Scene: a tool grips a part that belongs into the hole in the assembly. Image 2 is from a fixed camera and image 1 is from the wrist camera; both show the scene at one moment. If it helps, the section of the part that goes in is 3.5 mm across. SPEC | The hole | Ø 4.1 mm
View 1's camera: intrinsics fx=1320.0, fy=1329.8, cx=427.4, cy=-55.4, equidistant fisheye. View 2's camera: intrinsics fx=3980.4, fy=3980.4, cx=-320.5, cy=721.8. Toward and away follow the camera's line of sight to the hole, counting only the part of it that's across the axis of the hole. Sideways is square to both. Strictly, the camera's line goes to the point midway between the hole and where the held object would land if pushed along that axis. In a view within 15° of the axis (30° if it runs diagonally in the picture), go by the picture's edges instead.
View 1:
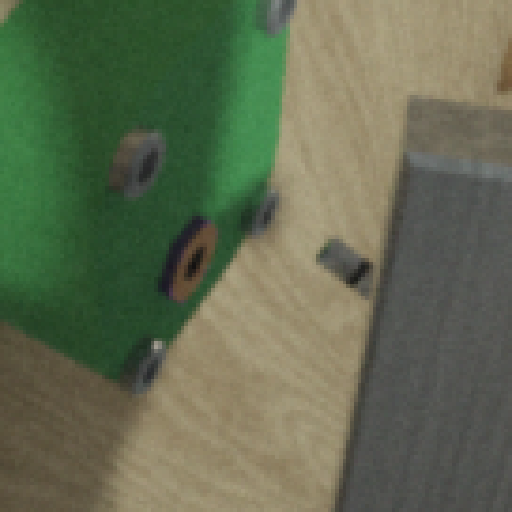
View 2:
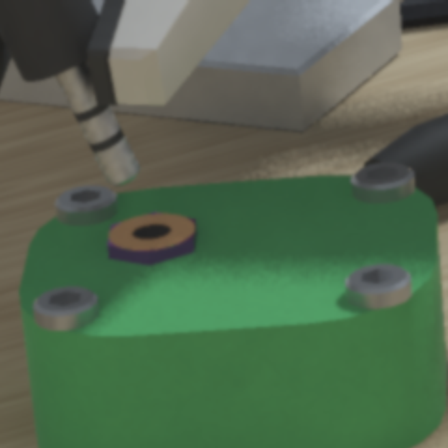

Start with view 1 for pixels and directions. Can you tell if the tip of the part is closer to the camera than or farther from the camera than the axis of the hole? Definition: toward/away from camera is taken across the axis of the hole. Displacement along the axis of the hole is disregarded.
farther
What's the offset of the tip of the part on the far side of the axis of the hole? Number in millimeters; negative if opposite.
6.5
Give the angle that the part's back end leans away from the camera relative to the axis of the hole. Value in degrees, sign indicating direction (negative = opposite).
15
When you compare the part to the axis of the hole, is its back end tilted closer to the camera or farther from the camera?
farther
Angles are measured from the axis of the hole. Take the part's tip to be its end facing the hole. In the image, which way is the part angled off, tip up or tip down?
Tip up
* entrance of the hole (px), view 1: (194,262)
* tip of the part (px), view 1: (322,246)
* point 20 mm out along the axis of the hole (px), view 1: (370,344)
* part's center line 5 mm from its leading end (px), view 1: (360,275)
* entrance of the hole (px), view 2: (151,232)
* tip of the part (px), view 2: (126,179)
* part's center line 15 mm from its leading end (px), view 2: (61,47)
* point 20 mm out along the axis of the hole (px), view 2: (132,47)
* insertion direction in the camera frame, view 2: [0.15, 0.86, 0.49]
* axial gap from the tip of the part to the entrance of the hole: 10.0 mm
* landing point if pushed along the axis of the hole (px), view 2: (136,272)
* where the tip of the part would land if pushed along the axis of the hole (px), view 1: (240,209)
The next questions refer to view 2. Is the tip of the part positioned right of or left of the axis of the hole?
left
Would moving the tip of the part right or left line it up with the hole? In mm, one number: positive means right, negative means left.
2.0
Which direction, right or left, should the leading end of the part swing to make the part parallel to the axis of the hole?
left
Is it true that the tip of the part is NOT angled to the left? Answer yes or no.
yes
